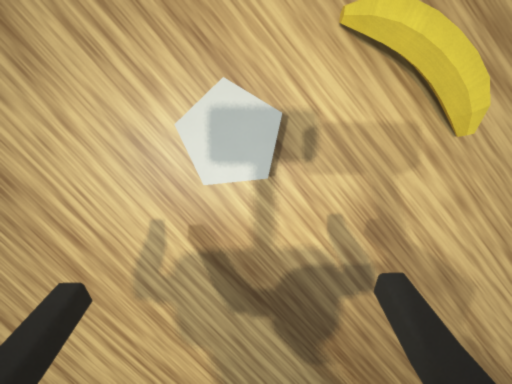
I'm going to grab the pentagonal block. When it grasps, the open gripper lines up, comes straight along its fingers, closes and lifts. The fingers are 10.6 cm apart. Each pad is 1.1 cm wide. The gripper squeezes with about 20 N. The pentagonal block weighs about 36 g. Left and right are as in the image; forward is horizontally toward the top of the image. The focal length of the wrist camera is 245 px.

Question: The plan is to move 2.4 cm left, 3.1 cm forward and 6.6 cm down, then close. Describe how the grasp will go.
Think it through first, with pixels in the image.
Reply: Open fingertips: [115, 185] and [288, 180]
Their height above the table: 1.1 cm
Way in: clear.
The fingers overlap it by 0.5 cm from their tips.
They only catch its edge, so the first finger pushes it aside.
Answer: A finger catches its edge, and pushes it aside.

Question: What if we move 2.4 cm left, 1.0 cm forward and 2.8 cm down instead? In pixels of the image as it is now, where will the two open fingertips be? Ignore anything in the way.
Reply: [75, 241] and [299, 234]

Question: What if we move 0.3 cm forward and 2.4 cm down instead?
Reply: [122, 257] and [351, 250]

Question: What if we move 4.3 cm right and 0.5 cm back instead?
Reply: [206, 305] and [490, 296]
